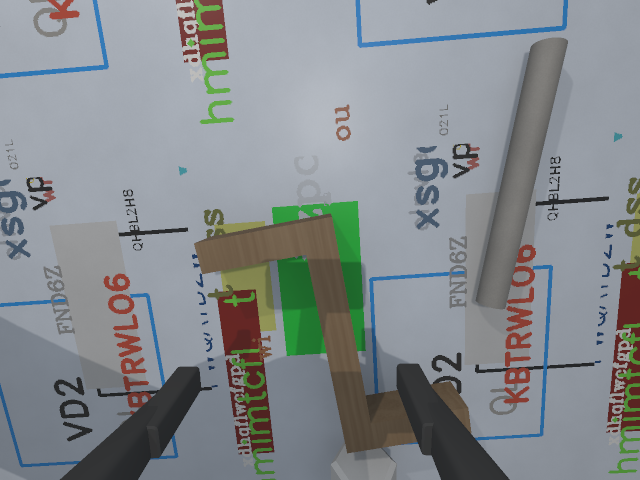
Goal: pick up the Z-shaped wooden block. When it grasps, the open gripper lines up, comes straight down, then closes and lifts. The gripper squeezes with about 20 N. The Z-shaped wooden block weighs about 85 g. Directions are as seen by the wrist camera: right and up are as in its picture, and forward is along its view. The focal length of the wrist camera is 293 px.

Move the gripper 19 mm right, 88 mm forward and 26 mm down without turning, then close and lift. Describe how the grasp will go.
It's held firmly, and lifts cleanly.
